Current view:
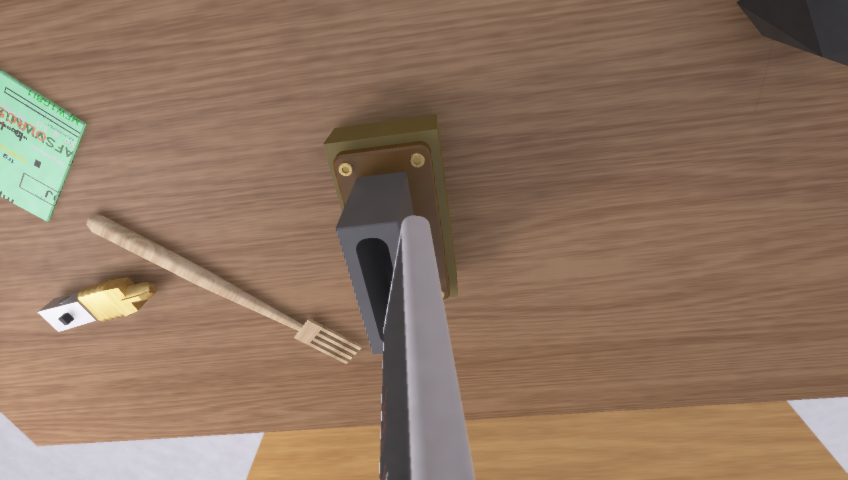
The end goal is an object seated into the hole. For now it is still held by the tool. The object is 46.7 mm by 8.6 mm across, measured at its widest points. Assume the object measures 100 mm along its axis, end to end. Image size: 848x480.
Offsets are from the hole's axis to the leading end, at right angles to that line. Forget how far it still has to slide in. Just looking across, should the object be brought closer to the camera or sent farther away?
farther away
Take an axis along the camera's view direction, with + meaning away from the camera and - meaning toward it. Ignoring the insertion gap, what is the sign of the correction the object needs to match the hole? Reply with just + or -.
+
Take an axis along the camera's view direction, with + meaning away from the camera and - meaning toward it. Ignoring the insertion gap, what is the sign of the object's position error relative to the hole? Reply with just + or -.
-
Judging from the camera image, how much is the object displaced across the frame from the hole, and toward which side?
6 mm toward the right
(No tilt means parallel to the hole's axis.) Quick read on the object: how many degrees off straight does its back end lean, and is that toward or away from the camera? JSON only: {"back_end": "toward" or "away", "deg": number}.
{"back_end": "toward", "deg": 5}
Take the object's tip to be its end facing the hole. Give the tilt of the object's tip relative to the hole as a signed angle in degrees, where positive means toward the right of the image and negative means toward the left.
-5°
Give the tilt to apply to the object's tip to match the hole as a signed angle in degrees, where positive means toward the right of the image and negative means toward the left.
+5°
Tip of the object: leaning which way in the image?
Left
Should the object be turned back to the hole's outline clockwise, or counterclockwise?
counterclockwise
